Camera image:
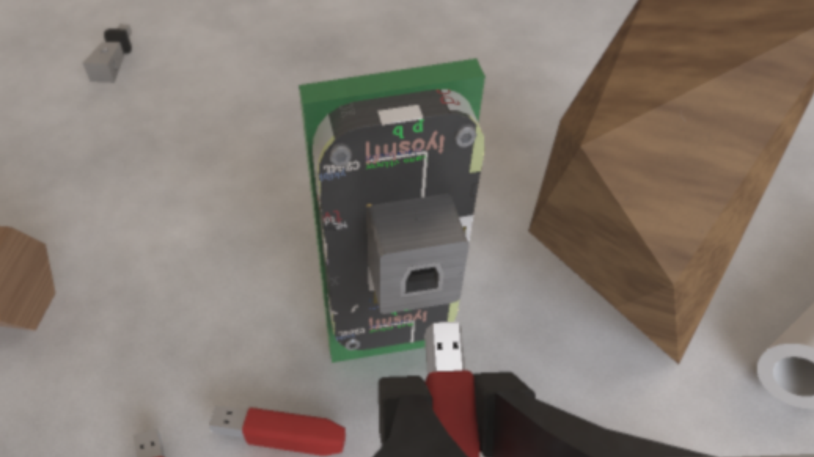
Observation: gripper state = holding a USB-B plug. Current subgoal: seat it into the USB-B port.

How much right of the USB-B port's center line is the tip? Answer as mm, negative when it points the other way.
+1.4
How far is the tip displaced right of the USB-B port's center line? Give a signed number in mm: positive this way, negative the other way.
+1.4
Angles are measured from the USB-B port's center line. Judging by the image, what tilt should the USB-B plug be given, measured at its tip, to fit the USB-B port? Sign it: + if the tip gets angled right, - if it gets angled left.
-12°
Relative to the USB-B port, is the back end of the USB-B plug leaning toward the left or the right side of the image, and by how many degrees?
Toward the left side, 12 degrees
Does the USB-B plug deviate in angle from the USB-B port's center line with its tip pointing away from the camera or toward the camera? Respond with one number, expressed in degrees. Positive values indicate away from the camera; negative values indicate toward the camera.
-14
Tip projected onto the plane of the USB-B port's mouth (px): [423, 265]
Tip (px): [443, 328]
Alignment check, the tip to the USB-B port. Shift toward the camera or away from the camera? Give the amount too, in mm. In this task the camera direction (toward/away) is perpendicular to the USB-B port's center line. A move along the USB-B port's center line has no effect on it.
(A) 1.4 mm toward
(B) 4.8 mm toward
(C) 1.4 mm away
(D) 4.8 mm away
D
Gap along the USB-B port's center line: 20.1 mm
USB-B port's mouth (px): [422, 279]
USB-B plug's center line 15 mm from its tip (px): [448, 390]
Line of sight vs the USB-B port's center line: 48°
